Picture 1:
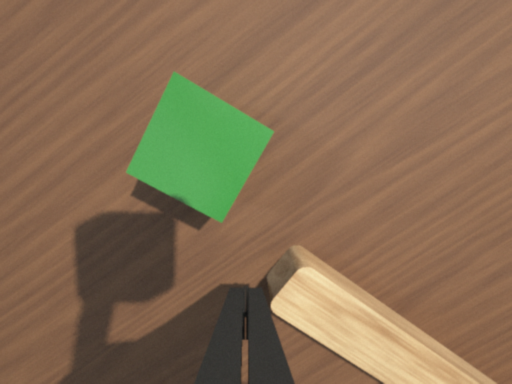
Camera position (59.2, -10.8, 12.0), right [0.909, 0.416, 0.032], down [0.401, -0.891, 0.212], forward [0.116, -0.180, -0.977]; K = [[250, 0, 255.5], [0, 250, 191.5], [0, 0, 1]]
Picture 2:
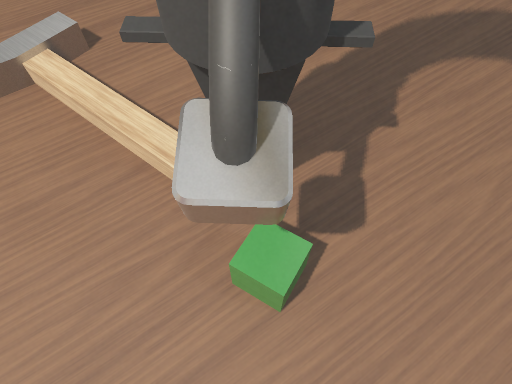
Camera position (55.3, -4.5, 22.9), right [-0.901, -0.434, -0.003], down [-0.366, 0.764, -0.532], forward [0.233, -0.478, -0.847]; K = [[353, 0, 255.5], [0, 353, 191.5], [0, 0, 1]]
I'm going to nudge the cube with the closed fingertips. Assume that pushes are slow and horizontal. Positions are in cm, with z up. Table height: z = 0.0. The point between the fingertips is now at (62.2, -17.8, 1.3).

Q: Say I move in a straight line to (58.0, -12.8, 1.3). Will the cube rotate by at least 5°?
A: No.

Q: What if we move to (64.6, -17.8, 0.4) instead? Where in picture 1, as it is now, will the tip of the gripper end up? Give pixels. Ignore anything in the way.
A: (286, 303)

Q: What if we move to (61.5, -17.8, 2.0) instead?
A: (231, 304)

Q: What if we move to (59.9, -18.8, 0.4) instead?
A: (196, 287)

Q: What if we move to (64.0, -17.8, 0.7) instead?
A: (277, 303)

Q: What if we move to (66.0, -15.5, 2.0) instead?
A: (343, 296)

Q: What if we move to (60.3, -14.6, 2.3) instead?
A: (235, 233)
